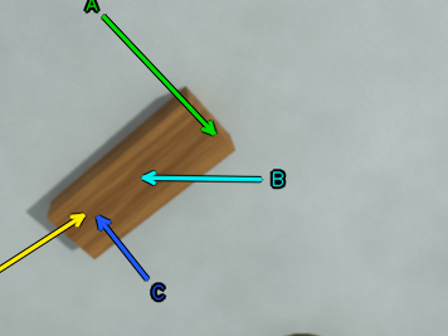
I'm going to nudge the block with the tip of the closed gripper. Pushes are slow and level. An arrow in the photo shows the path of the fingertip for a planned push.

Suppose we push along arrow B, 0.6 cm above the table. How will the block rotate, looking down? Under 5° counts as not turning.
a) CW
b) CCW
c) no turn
b
